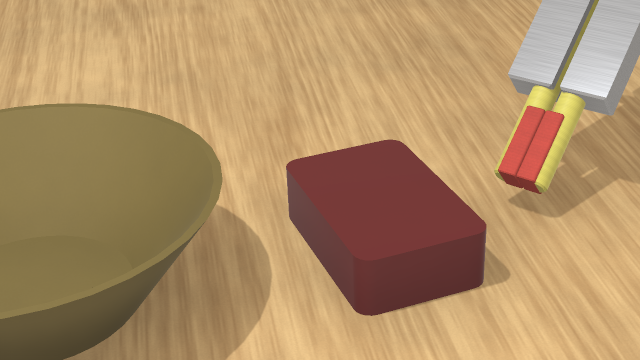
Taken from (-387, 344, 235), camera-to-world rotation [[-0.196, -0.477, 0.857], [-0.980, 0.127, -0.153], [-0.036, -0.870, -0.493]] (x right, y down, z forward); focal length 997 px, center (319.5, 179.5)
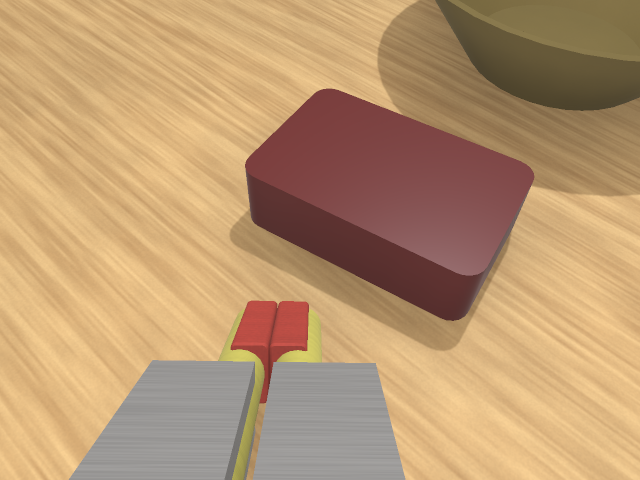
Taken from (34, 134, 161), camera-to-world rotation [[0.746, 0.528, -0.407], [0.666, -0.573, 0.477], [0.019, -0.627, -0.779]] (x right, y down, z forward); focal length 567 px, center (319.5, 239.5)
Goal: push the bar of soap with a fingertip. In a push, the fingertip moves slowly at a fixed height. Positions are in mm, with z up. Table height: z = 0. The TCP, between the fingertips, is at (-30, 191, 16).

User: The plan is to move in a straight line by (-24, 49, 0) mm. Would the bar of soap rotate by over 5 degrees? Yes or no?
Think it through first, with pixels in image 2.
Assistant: The push goes from (278, 325) to (326, 195).
In image 2, it goes mostly up.
The center of mass is at (385, 194). Projected to the push's height, it's at (386, 189).
The push's line passes left of the center of mass.
Pushing up, left of the center of mass, turns it clockwise.
Answer: Yes

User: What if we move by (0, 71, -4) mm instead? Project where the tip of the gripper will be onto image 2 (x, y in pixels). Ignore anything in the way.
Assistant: (416, 203)
